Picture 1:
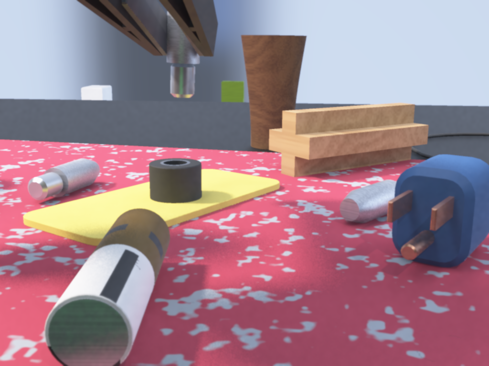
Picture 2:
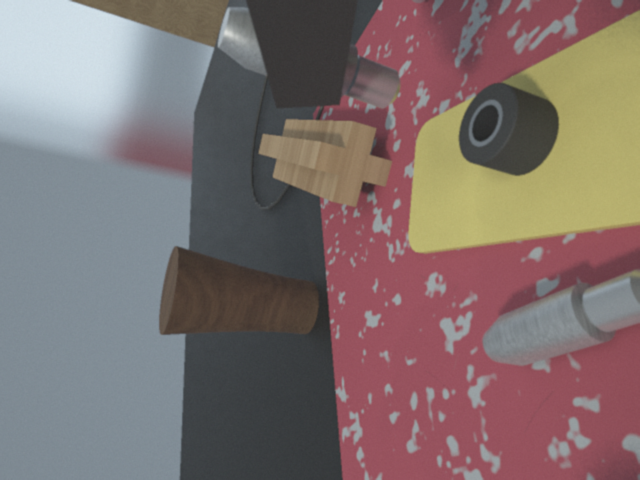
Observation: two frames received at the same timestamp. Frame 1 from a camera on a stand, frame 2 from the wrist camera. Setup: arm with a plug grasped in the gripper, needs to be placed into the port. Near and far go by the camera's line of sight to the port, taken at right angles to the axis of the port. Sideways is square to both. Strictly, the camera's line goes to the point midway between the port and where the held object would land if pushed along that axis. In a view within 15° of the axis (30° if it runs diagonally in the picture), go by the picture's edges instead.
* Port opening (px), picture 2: (485, 123)
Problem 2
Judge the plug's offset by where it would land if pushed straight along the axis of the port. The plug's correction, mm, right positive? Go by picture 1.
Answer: -3.5 mm
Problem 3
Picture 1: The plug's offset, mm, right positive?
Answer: 3.5 mm
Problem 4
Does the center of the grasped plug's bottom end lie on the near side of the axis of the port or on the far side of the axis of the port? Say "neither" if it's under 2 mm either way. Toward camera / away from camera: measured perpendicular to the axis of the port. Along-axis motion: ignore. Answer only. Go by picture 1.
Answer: neither
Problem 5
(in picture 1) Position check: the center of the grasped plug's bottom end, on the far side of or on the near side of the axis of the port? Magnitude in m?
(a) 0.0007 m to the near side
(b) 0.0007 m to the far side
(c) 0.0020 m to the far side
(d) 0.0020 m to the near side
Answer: b
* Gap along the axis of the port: 0.0280 m
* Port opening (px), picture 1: (175, 162)
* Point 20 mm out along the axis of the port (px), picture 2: (424, 103)
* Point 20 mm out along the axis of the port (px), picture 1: (174, 116)
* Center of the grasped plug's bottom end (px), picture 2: (393, 90)
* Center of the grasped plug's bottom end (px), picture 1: (182, 96)
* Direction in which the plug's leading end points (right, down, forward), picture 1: [-0.05, 0.97, 0.24]
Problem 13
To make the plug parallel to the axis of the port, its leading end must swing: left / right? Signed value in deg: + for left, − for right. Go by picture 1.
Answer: -2
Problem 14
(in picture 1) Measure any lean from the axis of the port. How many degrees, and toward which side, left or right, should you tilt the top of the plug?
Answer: 2 degrees, left
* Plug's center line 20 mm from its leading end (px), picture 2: (322, 64)
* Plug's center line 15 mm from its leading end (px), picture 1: (183, 60)
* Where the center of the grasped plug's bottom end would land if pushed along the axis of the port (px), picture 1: (183, 162)
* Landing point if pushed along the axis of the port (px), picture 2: (478, 119)
